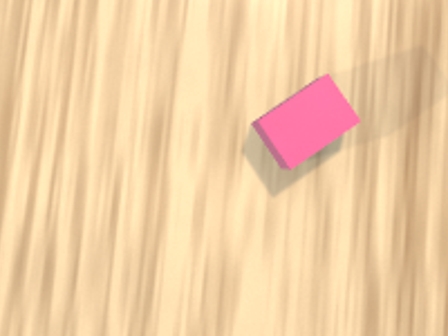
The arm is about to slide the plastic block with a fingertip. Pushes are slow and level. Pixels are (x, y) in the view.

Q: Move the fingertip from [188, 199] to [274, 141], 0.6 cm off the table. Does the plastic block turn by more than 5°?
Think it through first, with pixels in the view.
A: In the view, it goes mostly right.
The center of mass is at [304, 122].
The push's line passes through the center of mass.
Pushing right, through the center of mass, slides it with almost no turn.
Answer: No
